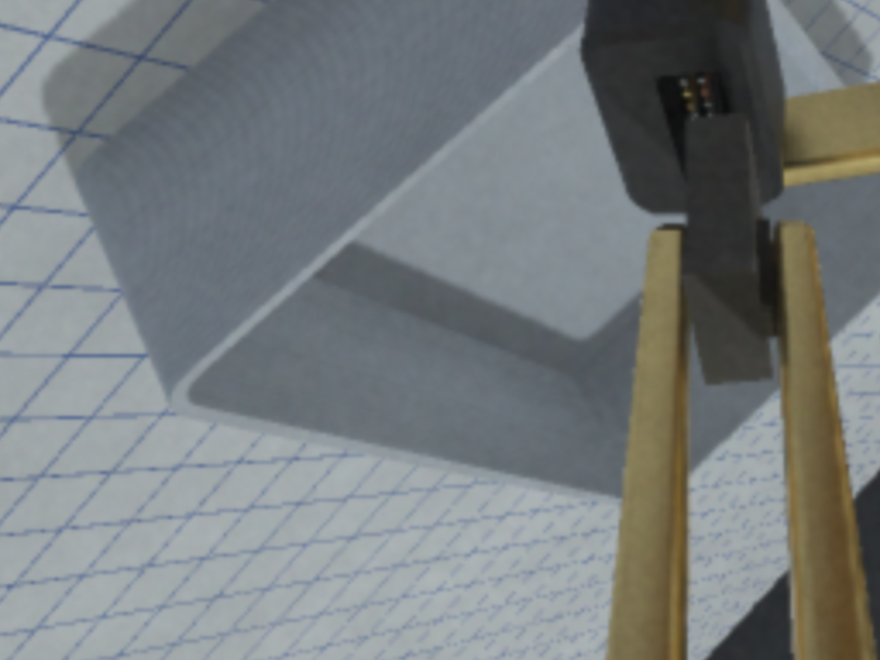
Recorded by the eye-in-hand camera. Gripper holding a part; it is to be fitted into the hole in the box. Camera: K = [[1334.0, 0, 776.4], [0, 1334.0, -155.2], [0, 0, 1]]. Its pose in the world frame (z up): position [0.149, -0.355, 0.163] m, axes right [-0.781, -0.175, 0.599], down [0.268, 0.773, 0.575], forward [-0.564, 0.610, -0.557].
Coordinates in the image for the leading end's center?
[725, 166]
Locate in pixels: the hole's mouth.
[701, 127]
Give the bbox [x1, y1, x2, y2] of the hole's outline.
[653, 70, 746, 180]
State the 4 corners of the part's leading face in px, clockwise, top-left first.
[686, 116], [747, 110], [762, 212], [705, 218]
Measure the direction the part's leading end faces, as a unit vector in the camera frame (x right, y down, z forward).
[-0.05, -0.59, 0.81]
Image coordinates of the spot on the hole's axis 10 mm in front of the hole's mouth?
[696, 202]
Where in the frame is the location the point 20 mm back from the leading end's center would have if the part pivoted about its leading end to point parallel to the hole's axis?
[718, 330]
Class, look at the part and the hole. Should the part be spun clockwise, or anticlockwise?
anticlockwise
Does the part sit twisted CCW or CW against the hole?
It sits twisted 3° CW.
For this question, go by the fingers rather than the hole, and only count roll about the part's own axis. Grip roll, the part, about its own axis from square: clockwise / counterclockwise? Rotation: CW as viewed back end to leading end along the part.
counterclockwise
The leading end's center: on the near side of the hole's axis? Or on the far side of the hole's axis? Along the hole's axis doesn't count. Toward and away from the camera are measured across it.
far side
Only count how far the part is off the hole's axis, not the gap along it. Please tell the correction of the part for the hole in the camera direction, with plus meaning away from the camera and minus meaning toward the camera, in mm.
-2 mm
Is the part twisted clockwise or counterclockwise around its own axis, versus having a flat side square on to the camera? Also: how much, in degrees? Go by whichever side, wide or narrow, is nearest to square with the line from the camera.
counterclockwise, 6°
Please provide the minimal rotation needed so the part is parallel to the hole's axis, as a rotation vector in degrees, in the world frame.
[-2, 3, 2]
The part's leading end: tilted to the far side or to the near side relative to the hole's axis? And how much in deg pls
far side, 2°
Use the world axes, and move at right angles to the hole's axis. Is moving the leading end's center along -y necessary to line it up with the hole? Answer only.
yes
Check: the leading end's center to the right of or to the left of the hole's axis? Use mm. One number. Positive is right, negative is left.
3
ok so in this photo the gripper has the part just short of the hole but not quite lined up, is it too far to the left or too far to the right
too far to the right
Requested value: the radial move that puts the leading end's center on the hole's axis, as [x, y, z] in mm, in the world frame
[2.5, -1.8, -1.9]
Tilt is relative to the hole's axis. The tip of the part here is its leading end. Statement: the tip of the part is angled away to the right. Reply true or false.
false
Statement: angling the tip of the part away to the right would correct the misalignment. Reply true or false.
true
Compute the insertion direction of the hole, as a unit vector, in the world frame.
[-0.61, 0.00, -0.79]
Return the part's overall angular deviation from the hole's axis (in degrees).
4°
